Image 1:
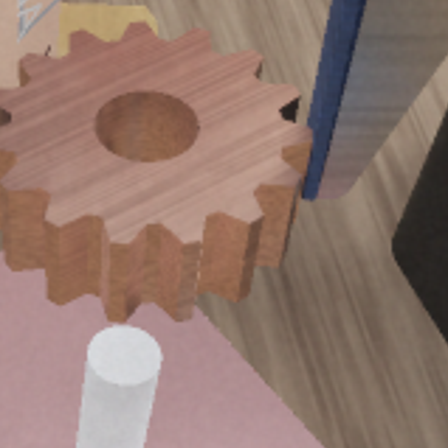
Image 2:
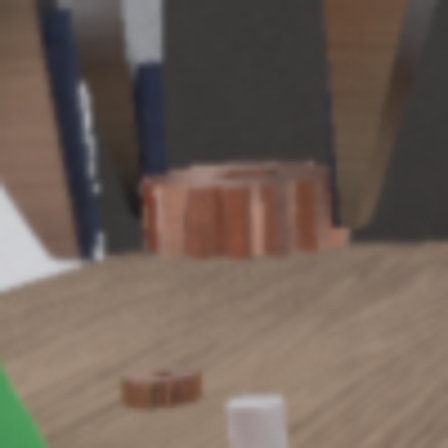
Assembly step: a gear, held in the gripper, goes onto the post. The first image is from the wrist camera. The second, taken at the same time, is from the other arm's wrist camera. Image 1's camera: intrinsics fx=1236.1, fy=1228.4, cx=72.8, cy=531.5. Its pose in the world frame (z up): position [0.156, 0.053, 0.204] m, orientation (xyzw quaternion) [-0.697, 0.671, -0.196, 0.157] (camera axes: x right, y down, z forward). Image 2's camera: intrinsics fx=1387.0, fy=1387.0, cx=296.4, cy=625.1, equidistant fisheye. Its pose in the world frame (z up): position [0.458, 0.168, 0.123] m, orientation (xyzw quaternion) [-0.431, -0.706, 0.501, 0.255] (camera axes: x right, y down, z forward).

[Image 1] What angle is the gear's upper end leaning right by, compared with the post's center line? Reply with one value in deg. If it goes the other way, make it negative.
-4
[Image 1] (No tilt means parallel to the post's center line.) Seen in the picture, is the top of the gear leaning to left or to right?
left
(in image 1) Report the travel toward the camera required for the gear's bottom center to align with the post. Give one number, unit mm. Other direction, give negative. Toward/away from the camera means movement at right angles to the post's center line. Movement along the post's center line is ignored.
-1
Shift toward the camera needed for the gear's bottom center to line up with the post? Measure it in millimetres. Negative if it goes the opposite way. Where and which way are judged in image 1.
-1
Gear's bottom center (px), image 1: (141, 208)
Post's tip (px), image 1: (124, 355)
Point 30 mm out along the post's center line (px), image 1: (151, 194)
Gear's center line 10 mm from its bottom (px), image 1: (145, 138)
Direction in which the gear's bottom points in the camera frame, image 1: [0.00, 0.52, 0.85]
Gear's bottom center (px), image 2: (248, 241)
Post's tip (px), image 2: (254, 401)
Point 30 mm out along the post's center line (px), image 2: (241, 232)
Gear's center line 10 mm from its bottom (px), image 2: (245, 184)
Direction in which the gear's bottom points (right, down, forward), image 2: [0.04, 0.90, 0.43]
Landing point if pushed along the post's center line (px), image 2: (260, 401)
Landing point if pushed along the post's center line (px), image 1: (117, 357)
